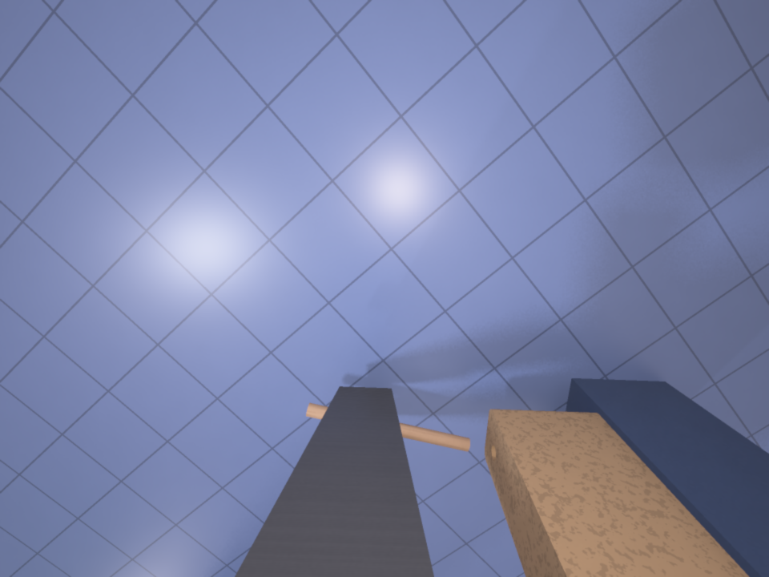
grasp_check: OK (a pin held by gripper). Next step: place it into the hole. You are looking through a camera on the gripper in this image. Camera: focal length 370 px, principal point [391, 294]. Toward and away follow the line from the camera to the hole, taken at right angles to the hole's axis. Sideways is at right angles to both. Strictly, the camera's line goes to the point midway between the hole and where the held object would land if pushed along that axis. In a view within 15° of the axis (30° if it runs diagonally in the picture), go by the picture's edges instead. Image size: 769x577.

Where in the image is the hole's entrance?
[493, 452]
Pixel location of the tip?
[468, 444]
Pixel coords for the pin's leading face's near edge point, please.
[470, 444]
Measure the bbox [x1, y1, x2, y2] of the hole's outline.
[491, 444, 495, 461]
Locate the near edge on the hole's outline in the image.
[495, 452]
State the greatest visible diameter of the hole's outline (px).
16 px
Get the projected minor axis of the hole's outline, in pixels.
4 px
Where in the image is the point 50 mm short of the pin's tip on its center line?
[314, 410]
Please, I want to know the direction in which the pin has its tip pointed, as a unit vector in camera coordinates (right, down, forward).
[0.97, 0.23, 0.04]
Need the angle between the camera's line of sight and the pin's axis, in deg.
72°
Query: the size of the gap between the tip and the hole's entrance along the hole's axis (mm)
5.9 mm
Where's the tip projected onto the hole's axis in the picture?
[473, 452]
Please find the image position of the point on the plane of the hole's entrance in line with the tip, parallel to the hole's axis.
[486, 445]
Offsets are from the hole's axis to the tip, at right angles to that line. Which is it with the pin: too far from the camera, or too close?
Too far from the camera, 7.8 mm.
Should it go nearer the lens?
Yes
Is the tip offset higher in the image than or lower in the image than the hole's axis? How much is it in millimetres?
higher, 2.0 mm
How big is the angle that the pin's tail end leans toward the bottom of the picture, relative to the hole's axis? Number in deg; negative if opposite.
-9
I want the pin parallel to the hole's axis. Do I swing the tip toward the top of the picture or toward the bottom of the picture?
up
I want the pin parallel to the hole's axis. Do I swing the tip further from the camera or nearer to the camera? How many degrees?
nearer, 7°
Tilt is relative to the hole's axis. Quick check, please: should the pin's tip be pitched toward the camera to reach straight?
Yes
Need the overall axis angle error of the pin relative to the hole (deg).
11°
